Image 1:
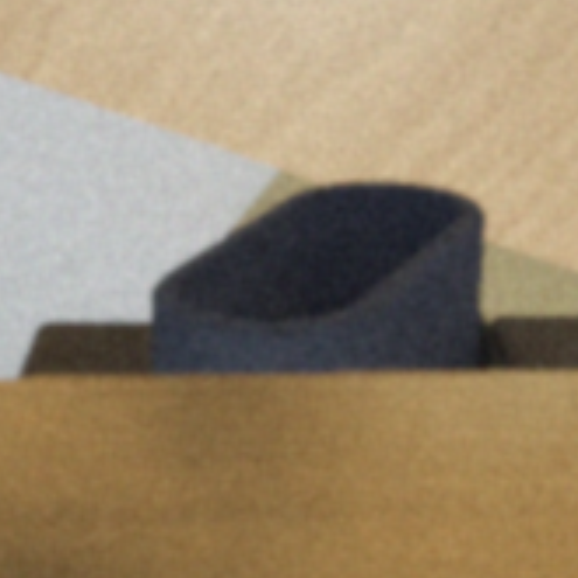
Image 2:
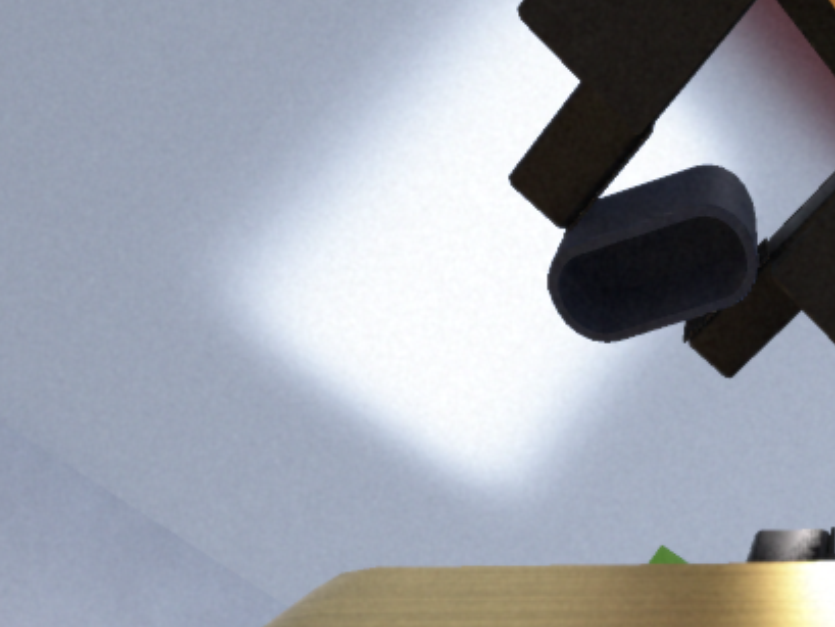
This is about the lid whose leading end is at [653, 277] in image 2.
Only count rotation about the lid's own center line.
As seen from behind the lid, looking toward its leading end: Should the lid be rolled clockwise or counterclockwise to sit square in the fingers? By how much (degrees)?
clockwise, 26.6 degrees

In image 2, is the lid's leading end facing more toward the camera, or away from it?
toward
